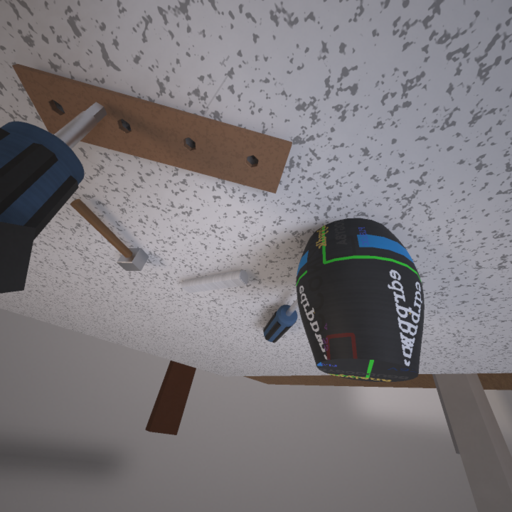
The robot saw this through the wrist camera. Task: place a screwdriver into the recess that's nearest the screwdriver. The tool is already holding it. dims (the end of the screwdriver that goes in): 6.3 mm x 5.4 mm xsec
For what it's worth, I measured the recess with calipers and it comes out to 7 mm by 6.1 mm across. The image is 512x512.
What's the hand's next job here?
Swing the screwdriver's back end 4 deg toward the top of the picture and 3 deg away from the viewer, pivoting on its tip. Twist it 6 deg clockwise, as seen from its back end. Shift the screwdriver 10.1 mm toward the bottom of the picture and 1.9 mm toward the viewer. Then slide it straight in.
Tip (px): [100, 109]
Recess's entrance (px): [124, 126]
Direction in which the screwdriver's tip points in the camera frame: [0.07, -0.82, 0.57]
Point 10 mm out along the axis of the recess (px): [113, 135]
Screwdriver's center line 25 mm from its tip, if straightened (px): [62, 132]
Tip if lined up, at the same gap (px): [121, 129]
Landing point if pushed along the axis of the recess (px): [104, 106]
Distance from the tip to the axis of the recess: 10.3 mm
